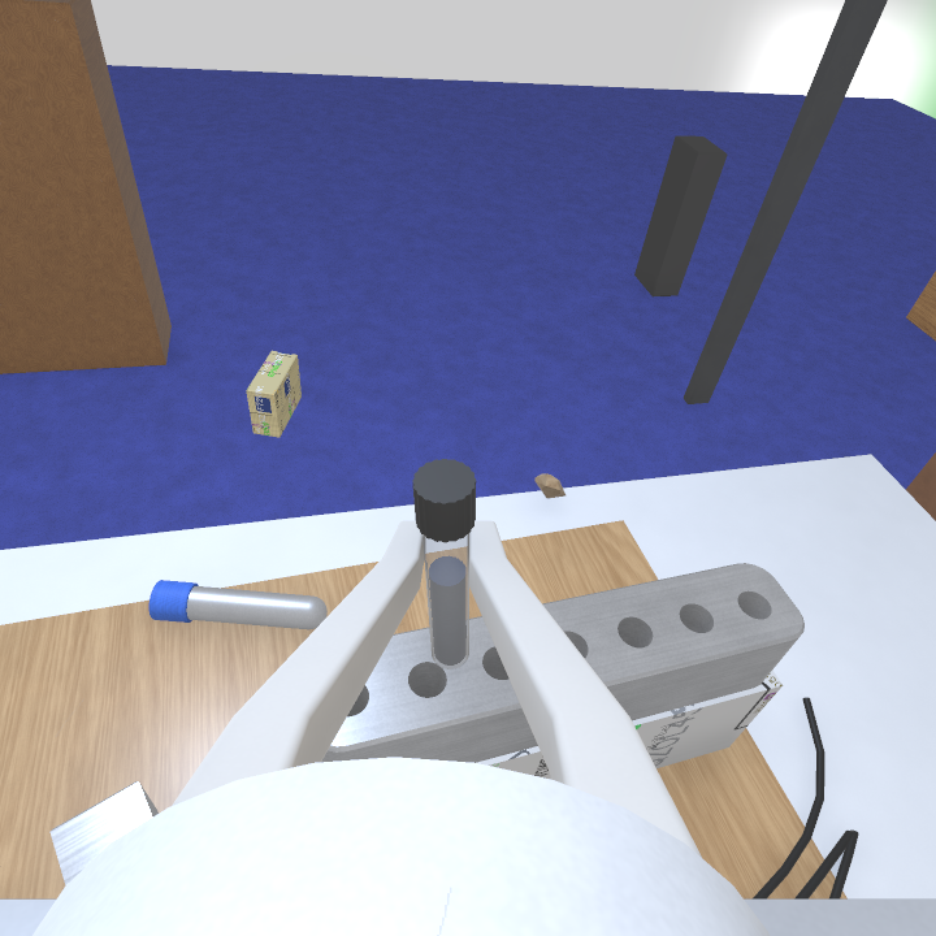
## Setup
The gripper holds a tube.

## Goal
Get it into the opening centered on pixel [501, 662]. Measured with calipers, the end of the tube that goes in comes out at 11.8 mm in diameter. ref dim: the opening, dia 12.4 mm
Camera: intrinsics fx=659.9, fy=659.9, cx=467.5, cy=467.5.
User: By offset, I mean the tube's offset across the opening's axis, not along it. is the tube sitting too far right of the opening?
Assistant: no
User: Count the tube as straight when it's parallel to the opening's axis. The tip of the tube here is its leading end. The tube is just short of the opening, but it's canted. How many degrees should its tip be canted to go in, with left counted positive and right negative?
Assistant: +5°
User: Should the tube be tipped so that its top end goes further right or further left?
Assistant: right
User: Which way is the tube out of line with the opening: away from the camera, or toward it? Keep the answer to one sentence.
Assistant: It is out of line toward the camera.
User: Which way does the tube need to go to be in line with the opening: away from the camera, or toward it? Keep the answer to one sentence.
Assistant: It needs to go away from the camera.
